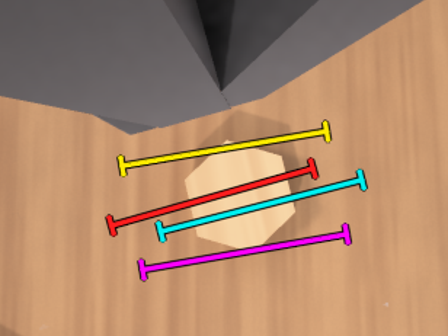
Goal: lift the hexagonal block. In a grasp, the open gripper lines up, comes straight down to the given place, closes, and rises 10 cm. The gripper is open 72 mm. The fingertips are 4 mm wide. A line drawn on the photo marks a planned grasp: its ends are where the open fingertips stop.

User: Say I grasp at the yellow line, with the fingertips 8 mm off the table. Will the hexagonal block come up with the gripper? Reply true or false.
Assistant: false
